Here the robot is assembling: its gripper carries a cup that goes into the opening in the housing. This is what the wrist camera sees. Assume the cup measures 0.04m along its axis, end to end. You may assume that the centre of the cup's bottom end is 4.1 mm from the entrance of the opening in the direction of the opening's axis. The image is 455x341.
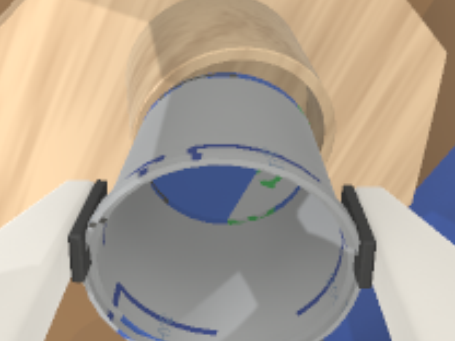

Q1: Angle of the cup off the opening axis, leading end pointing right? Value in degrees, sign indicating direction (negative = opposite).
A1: 9.6

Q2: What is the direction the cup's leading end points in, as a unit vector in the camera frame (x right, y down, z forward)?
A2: [0.00, -0.58, 0.82]

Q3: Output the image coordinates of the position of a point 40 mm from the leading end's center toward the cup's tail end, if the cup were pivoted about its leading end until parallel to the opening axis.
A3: (262, 277)

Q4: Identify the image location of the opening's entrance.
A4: (235, 142)

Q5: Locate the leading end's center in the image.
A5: (225, 150)

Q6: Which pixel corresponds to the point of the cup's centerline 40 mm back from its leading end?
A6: (221, 277)

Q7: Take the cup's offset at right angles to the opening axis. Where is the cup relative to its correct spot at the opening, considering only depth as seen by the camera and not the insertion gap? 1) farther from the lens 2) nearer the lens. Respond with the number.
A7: 2

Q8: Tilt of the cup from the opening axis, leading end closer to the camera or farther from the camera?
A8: Farther

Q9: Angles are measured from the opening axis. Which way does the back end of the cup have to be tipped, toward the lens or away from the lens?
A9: Away from the lens

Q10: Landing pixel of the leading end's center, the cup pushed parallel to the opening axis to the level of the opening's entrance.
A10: (223, 140)

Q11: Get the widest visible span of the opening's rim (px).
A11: 183 px

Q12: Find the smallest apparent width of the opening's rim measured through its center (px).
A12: 151 px
